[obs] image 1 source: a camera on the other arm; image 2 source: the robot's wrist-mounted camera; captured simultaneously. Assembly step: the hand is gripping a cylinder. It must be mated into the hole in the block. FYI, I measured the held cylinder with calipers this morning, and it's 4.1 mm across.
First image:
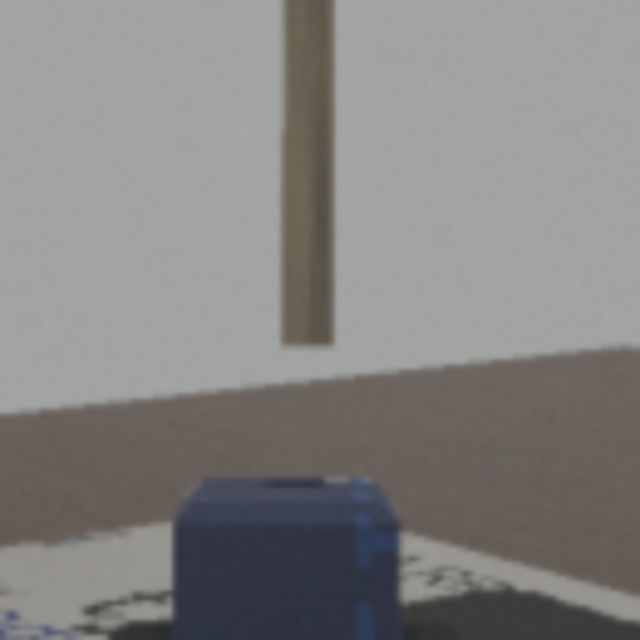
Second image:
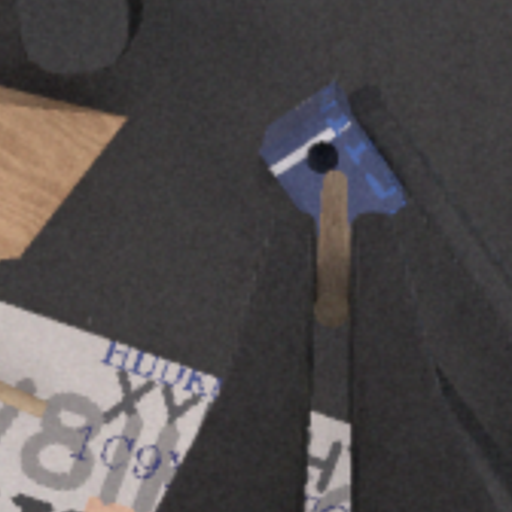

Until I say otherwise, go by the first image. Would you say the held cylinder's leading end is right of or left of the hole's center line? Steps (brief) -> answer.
Tip at (307, 346), hole at (296, 483)
Gap along the axis ≈ 10.8 mm
Pushed straight in, it lands at (307, 486)
Its miss has a component of 11.0 px right
Scale that way ≈ 12.82 px/mm
Offset = 11.0 / 12.82 = 0.9 mm
So: Right
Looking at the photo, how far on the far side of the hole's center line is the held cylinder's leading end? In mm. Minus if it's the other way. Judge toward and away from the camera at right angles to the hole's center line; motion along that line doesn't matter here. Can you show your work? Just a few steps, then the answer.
The first image: tip at (307, 346), hole at (296, 483)
The second image: tip at (335, 182), hole at (322, 157)
Let g be the gap along the axis, d the offset away from the first image's camera, and s the offset to the right in the first image
s ≈ 0.9 mm
In the first image it looks 10.4 mm out along the axis: 1.0 g + 0.09 d = 10.4
In the second image it looks 4.0 mm out along the axis: 0.21 g - 0.77 d - 0.6 s = 4.0
Solving: g = 10.7 mm, d = -3.0 mm
So: -3.0
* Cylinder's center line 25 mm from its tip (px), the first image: (308, 28)
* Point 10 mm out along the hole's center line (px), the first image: (296, 355)
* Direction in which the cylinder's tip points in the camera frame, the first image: [0.00, 1.00, -0.10]
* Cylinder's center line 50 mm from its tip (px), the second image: (332, 271)
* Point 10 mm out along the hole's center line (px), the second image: (321, 170)
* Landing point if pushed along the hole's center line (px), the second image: (335, 168)
